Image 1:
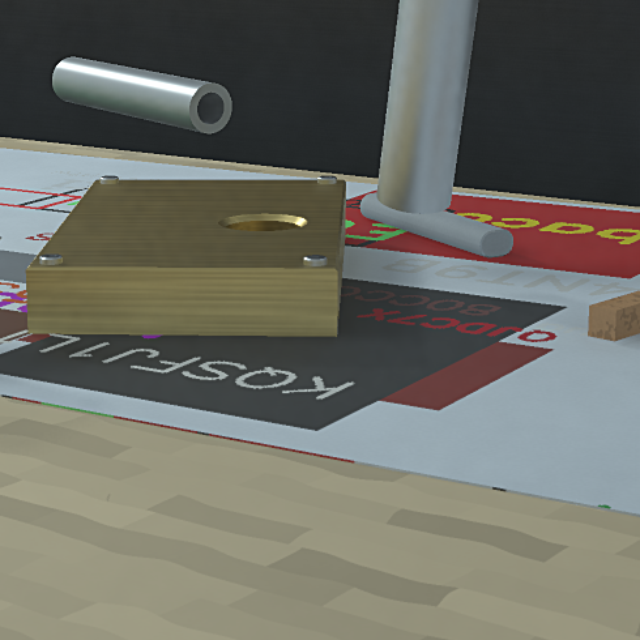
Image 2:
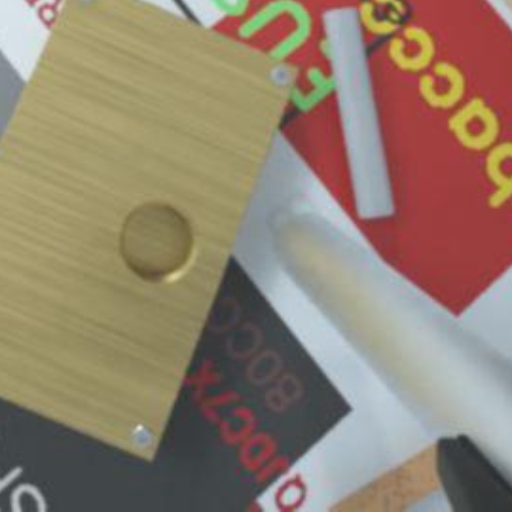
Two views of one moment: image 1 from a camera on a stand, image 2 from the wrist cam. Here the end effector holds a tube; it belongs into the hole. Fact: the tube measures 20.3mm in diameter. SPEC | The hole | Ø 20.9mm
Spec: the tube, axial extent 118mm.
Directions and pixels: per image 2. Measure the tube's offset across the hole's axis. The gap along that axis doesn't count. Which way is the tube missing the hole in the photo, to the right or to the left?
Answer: It's missing it to the right.
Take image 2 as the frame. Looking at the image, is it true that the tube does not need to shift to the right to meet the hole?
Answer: Yes
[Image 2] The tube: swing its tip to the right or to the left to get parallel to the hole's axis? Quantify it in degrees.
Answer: right, 0.4°
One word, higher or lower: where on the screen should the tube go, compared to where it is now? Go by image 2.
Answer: higher
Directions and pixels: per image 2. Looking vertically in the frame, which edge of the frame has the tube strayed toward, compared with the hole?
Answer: The bottom edge
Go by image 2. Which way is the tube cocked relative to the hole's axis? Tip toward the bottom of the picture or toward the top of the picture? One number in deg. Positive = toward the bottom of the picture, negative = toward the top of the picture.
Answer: -13.3
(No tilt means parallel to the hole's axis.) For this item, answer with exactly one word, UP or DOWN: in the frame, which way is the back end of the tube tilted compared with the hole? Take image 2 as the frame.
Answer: DOWN
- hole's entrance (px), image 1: (262, 222)
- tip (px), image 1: (413, 198)
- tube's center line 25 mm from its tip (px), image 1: (424, 113)
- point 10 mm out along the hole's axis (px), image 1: (262, 185)
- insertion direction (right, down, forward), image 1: [0.02, 0.96, 0.28]
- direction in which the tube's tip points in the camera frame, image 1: [-0.05, 0.88, 0.48]
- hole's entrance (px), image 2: (159, 241)
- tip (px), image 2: (306, 246)
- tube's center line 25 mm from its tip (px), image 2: (339, 276)
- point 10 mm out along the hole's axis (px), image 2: (164, 244)
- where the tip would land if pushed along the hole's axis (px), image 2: (302, 245)
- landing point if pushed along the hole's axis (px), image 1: (413, 211)
